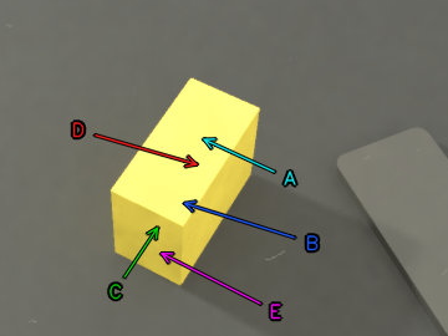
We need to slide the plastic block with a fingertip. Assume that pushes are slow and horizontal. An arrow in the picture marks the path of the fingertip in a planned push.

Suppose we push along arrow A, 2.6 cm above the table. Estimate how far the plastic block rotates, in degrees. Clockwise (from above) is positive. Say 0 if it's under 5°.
-31
